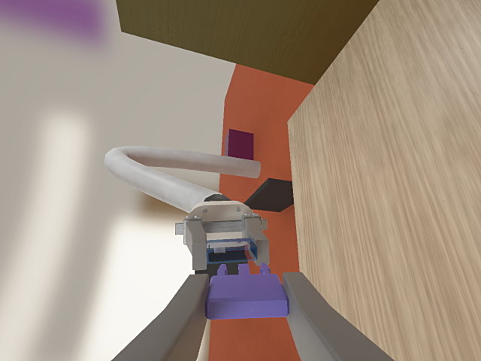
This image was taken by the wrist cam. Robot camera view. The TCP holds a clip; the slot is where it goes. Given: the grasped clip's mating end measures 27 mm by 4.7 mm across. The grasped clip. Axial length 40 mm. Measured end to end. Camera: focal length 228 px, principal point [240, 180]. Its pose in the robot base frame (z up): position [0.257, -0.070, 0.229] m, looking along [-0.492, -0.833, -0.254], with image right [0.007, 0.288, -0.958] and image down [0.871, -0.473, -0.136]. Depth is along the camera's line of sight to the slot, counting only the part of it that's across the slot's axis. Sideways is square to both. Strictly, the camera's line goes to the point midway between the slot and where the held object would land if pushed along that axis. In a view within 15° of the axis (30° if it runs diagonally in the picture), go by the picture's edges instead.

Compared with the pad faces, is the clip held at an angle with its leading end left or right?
Left

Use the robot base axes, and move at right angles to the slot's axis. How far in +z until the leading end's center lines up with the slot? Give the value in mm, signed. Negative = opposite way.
5

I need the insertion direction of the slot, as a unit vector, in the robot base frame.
[-0.48, -0.87, -0.12]

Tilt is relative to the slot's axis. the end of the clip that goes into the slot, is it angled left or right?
right

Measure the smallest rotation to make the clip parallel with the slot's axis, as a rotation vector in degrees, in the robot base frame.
[-6, 3, 1]

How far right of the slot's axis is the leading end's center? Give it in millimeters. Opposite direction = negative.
3

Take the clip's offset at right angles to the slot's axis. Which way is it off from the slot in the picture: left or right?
Right

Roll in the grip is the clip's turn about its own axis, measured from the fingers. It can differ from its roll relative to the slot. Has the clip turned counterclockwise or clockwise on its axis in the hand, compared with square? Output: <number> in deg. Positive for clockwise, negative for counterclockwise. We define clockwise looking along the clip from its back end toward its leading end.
0

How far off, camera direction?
4 mm too far from the camera.

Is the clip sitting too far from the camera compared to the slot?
Yes
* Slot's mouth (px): [232, 255]
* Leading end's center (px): [243, 267]
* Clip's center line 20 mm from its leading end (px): [245, 284]
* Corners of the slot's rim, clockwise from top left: [208, 252], [255, 249], [255, 258], [208, 262]
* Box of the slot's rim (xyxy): [208, 249, 255, 262]
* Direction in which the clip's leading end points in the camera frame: [-0.02, 0.01, 1.00]
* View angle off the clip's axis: 20 degrees
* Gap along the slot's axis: 13 mm
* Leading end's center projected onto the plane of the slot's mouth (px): [239, 259]
